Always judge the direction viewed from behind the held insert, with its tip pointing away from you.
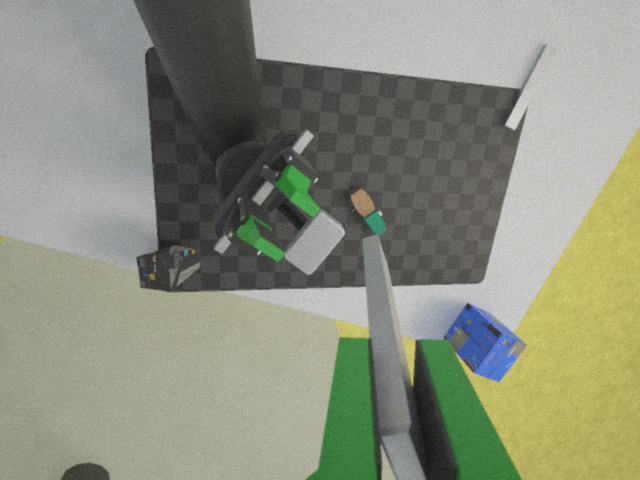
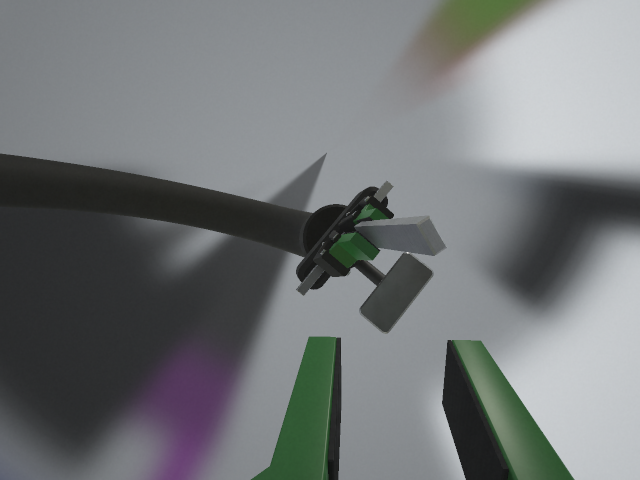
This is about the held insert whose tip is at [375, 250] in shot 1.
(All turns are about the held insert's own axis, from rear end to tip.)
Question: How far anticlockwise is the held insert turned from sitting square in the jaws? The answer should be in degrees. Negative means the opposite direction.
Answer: 18

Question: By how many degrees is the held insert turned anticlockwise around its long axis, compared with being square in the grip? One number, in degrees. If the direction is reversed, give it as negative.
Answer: 18

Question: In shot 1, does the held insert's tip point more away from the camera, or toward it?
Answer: away
